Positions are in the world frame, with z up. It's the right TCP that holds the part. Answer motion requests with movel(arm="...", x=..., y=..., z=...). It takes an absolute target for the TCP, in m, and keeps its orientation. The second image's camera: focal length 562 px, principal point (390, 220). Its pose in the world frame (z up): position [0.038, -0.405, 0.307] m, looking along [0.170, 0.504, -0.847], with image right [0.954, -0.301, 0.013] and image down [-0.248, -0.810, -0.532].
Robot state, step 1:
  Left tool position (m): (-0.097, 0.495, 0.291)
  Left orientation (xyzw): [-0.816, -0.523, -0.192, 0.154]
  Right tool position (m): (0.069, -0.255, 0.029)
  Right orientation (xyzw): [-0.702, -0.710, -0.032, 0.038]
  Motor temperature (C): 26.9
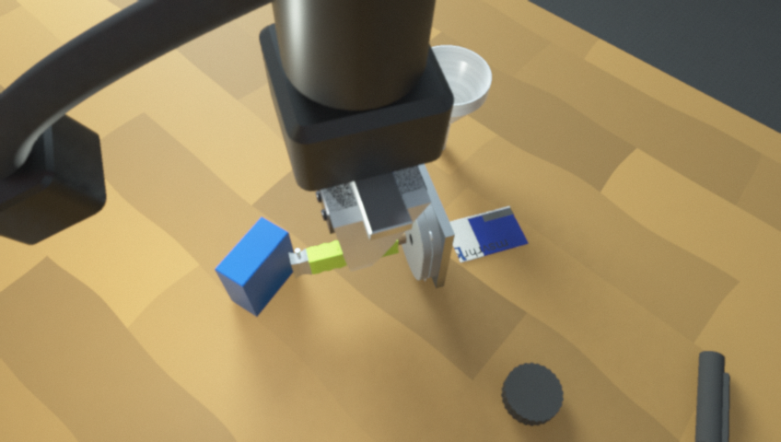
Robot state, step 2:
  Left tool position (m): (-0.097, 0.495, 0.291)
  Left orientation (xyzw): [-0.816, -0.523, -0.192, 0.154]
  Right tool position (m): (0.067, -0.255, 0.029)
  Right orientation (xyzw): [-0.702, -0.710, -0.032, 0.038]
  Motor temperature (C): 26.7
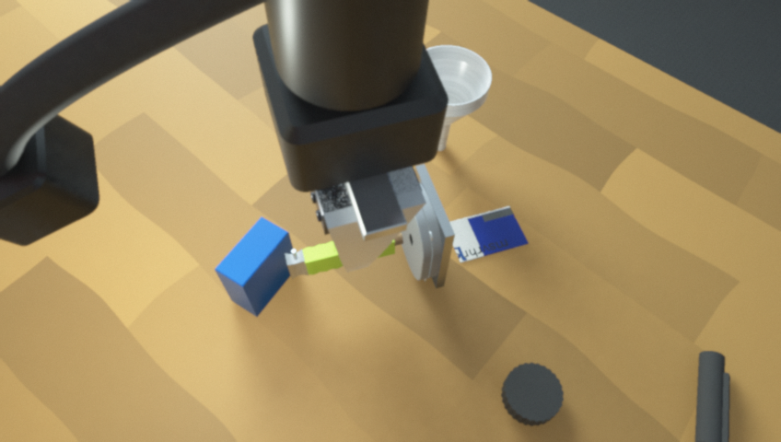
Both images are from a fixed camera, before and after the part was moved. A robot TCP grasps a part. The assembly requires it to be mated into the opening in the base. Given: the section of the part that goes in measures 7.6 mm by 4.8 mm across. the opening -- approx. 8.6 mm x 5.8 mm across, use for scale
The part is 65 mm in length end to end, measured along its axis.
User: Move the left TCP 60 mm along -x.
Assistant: movel(arm="left", x=-0.157, y=0.495, z=0.291)
